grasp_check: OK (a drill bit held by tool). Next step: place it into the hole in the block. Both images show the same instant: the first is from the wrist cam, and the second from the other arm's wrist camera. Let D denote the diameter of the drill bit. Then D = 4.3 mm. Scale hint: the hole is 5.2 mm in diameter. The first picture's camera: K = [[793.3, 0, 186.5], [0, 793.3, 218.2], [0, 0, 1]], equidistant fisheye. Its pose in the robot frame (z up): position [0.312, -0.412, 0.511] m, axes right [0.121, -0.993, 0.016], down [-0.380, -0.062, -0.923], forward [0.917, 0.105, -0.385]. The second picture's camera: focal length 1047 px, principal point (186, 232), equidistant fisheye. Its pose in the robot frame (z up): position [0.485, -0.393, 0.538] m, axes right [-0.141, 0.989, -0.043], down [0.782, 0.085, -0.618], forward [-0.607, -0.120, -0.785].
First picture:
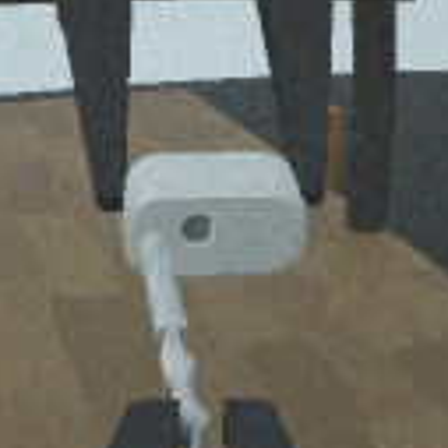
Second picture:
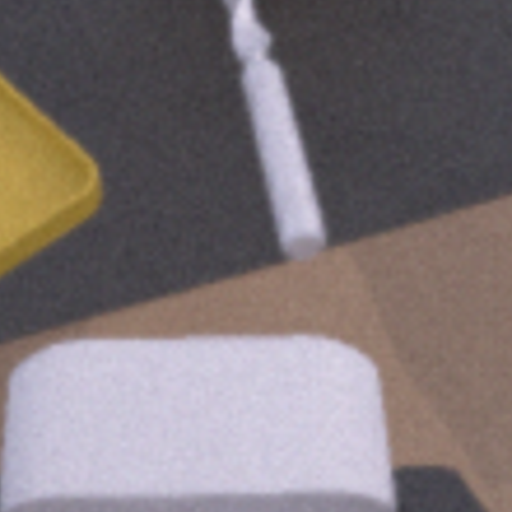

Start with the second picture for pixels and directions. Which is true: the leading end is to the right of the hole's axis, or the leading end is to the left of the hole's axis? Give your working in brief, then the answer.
Leading end at (305, 247), hole at (227, 377)
Gap along the axis ≈ 11.8 mm
Pushed straight in, it lands at (316, 350)
Its miss has a component of 90.3 px to the right
Scale that way ≈ 11.25 px/mm
Offset = 90.3 / 11.25 = 8.0 mm
Answer: right
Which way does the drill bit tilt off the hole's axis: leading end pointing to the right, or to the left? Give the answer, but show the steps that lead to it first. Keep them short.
Leading end at (305, 247)
30 mm back along its center line: (254, 49)
If it were straight, that would be at (281, 48)
The difference has a component of 27.2 px to the left
At about 8.73 px/mm, that's 27.2 / 8.73 = 3.1 mm
Its back end leans asin(3.1 / 30) = 6° that way, so its leading end points to the right
Answer: right
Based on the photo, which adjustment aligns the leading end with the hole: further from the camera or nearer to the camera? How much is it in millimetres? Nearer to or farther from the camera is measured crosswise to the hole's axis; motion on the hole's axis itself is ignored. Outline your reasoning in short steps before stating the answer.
The second picture: leading end at (305, 247), hole at (227, 377)
The first picture: leading end at (152, 243), hole at (197, 231)
Let g be the gap along the axis, d the offset away from the second picture's camera, and s the offset to the right in the second picture
s ≈ 8.0 mm
In the second picture it looks 11.9 mm out along the axis: 0.84 g - 0.55 d + 0.03 s = 11.9
In the first picture it looks 1.2 mm out along the axis: 0.45 g + 0.88 d - 0.16 s = 1.2
Solving: g = 11.8 mm, d = -3.2 mm
Answer: further, 3.2 mm
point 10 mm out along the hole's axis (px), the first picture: (200, 258)
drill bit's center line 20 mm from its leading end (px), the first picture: (167, 310)
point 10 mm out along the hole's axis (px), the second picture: (224, 290)
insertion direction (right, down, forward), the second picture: [0.01, 0.75, -0.66]
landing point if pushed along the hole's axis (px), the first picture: (152, 211)
